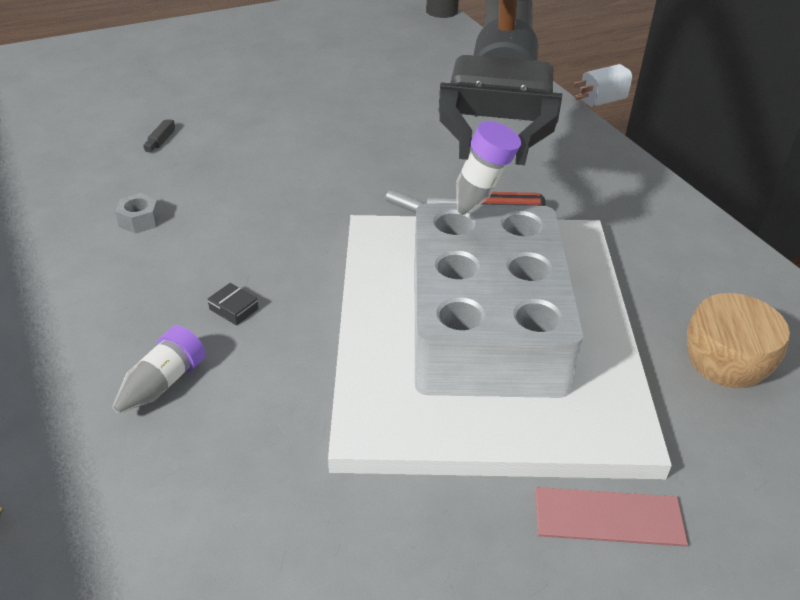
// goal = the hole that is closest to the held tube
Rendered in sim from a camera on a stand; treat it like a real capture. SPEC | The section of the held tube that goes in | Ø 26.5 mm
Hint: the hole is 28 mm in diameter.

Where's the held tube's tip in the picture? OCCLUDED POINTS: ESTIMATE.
(461, 213)

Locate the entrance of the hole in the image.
(454, 222)

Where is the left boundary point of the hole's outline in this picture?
(435, 220)

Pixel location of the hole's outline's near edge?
(453, 233)

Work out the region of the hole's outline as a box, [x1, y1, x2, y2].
[435, 211, 473, 233]

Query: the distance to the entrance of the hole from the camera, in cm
61.8 cm

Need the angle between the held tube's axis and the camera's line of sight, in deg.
56

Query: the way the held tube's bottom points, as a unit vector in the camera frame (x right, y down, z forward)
[-0.32, 0.68, 0.66]

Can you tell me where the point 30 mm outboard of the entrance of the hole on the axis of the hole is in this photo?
(457, 188)

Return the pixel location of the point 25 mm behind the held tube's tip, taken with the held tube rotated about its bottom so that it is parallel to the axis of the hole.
(463, 184)

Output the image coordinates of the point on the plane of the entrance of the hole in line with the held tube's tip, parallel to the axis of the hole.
(460, 222)

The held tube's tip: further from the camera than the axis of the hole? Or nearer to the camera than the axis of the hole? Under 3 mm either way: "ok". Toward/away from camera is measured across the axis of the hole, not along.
ok

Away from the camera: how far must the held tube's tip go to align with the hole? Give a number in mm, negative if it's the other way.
0

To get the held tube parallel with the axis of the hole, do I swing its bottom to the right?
Yes

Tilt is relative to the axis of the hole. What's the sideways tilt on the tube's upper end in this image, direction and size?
Right, 18°

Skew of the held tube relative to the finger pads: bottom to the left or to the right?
Left

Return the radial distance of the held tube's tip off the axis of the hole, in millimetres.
4
